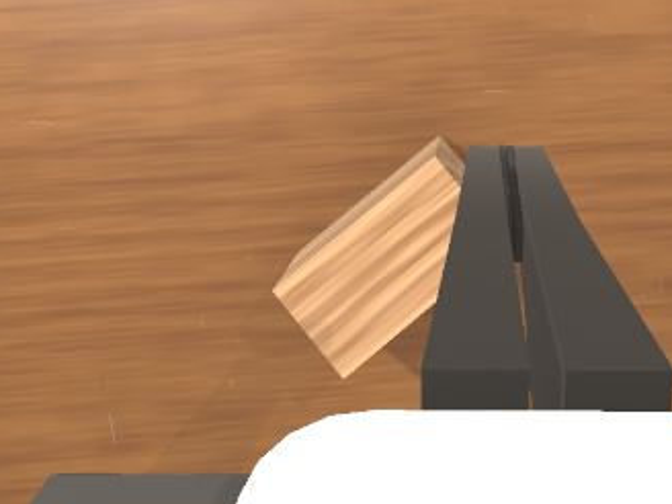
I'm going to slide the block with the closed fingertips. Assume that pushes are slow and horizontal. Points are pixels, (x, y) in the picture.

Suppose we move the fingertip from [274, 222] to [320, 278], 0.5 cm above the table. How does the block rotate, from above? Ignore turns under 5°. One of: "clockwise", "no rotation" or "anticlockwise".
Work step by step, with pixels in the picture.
In the picture, it goes mostly down.
The center of mass is at [395, 247]. Projected to the push's height, it's at [399, 235].
The push's line passes left of the center of mass.
Pushing down, left of the center of mass, turns it counterclockwise.
Answer: anticlockwise
